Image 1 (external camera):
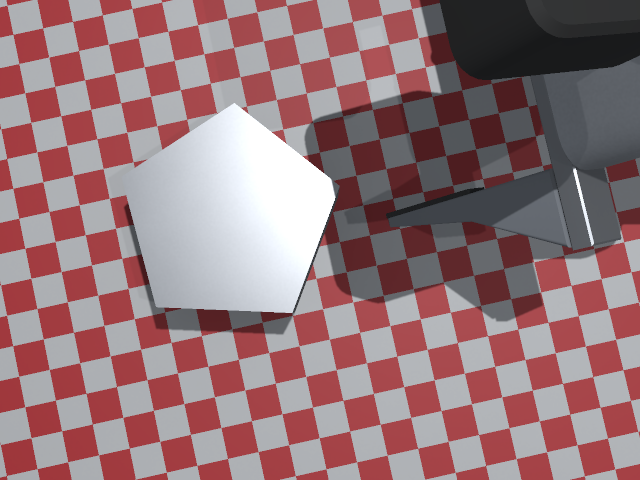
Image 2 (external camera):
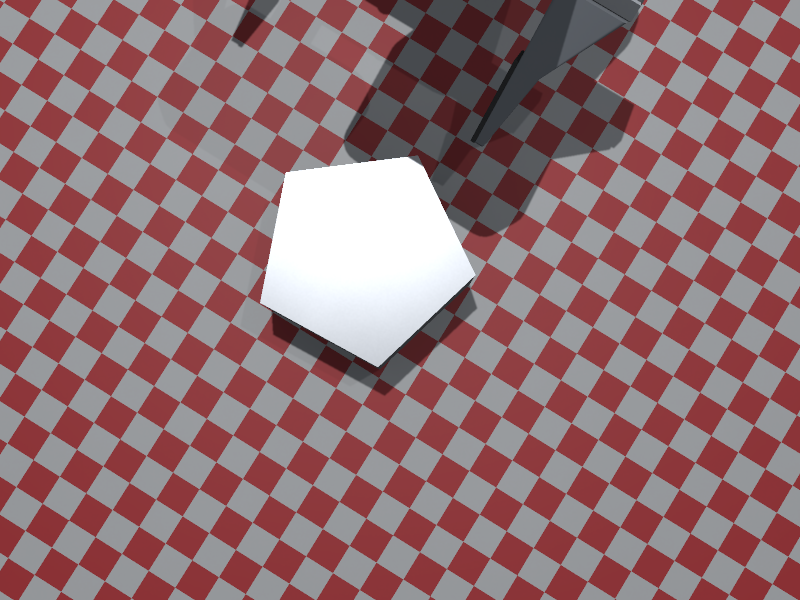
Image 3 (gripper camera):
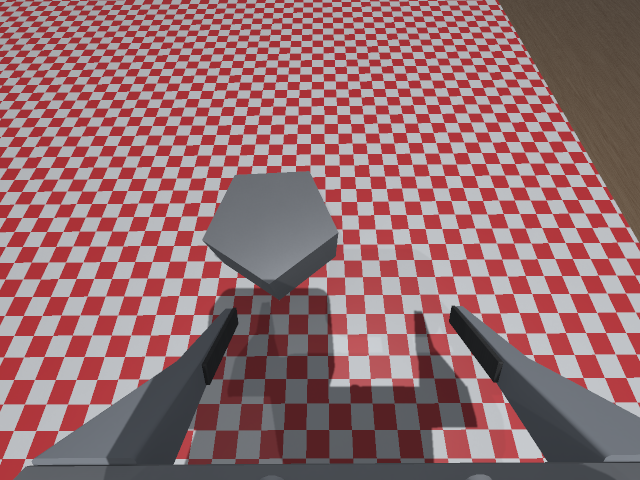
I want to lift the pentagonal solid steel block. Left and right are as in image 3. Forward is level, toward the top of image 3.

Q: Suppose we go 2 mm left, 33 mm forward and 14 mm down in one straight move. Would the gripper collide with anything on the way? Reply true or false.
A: true
